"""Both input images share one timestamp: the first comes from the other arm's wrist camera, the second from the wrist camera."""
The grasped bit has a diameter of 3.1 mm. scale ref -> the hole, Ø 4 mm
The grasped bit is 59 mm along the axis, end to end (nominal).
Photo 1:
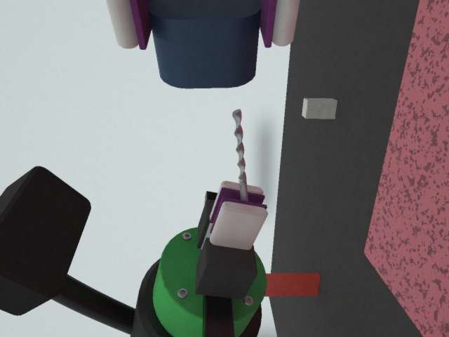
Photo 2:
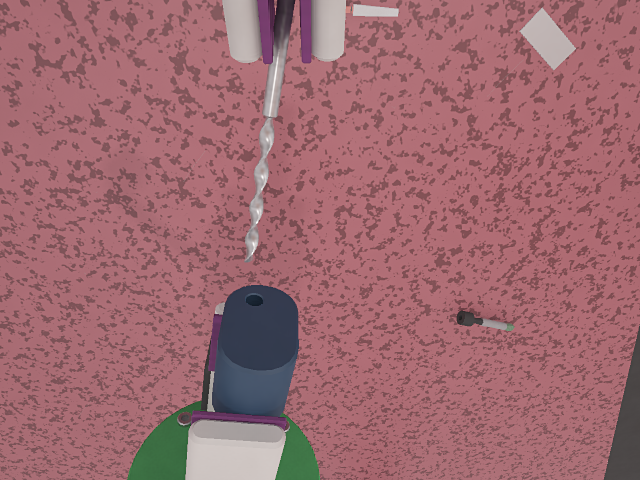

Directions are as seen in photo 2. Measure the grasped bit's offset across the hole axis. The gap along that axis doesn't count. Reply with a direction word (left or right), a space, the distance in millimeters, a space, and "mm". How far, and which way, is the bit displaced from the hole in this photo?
left 2.7 mm

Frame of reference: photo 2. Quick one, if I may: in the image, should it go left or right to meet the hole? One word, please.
right

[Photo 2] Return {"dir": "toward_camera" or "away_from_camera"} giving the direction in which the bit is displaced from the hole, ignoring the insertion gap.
{"dir": "away_from_camera"}

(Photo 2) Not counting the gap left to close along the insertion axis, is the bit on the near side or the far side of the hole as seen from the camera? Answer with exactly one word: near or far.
far

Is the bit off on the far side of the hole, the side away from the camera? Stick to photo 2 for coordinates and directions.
Yes

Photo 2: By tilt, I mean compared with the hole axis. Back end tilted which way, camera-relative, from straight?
Away from the camera.

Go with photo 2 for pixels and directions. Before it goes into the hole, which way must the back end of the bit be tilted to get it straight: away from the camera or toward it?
The back end must be tilted 6° toward the camera.
